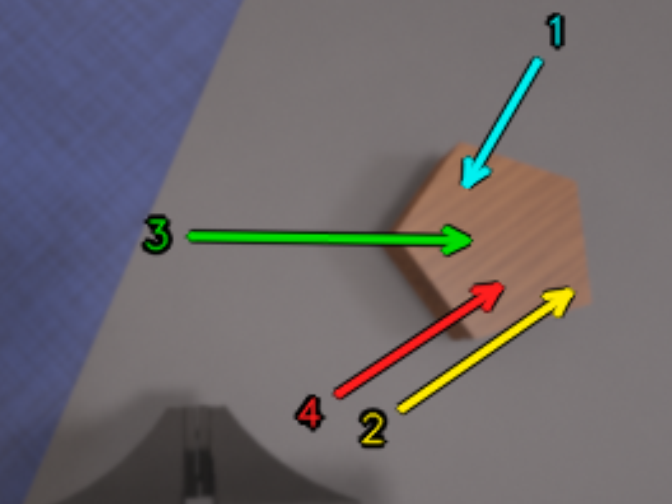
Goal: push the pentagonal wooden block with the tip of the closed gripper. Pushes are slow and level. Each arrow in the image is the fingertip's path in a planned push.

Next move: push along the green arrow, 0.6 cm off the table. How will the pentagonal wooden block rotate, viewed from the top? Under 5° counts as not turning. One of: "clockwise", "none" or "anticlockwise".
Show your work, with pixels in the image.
The push goes from [191, 236] to [466, 240].
In the image, it goes mostly right.
The center of mass is at [486, 242].
The push's line passes through the center of mass.
Pushing right, through the center of mass, slides it with almost no turn.
Answer: none
